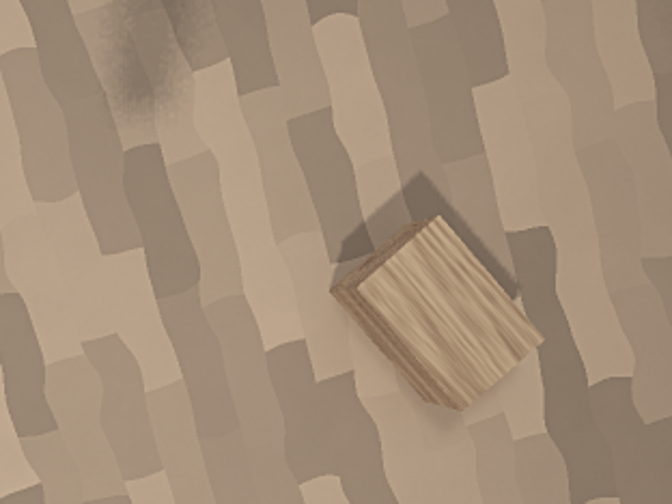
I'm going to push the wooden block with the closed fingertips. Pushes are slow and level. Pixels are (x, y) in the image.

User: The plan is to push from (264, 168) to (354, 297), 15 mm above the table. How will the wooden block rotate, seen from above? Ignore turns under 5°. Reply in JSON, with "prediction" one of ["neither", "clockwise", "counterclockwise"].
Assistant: {"prediction": "counterclockwise"}
